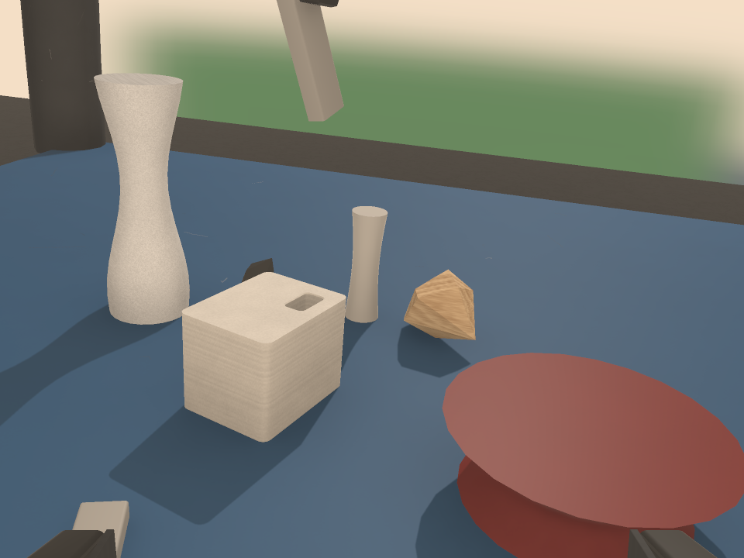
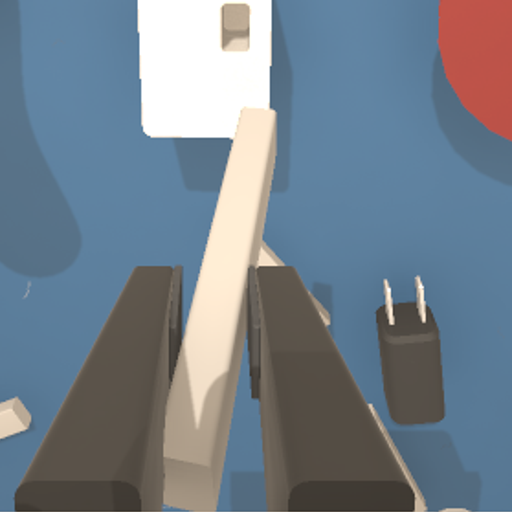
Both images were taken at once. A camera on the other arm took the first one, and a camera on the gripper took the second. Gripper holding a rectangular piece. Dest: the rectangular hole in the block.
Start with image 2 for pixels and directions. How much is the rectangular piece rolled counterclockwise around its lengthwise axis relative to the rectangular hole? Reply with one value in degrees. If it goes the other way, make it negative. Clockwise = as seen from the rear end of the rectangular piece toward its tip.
0.0
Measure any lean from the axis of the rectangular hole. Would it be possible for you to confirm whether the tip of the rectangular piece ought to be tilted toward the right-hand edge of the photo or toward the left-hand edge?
It ought to be tilted toward the left-hand edge.
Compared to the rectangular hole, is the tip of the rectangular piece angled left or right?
Right.
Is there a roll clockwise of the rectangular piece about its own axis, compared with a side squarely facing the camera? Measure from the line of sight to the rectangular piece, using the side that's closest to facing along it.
No
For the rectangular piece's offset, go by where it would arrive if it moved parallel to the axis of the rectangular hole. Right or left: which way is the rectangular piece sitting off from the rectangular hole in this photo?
right
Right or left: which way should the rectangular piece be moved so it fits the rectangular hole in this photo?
left
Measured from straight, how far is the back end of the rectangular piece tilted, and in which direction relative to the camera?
17.0°, away from the camera
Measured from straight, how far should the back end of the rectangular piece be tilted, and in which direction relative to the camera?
17.0°, toward the camera
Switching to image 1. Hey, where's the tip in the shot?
[326, 113]
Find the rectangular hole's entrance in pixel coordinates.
[304, 301]
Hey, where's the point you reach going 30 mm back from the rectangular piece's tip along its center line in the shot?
[304, 24]
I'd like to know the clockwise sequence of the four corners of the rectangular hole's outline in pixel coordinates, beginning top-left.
[282, 304], [306, 292], [325, 298], [301, 311]
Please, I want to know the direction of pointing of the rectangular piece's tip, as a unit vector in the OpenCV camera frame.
[0.20, 0.82, 0.53]
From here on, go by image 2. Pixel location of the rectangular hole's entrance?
[235, 28]
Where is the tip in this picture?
[258, 134]
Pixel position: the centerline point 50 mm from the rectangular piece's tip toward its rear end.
[205, 388]
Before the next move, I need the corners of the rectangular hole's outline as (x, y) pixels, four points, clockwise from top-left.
[221, 4], [250, 4], [249, 53], [221, 52]
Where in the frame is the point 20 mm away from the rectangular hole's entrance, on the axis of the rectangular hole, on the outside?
[234, 49]
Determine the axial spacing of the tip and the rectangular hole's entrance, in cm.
7.3 cm
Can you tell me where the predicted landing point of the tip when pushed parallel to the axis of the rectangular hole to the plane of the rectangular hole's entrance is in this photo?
[253, 29]
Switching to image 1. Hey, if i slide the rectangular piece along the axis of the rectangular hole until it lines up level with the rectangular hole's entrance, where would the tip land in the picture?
[316, 305]
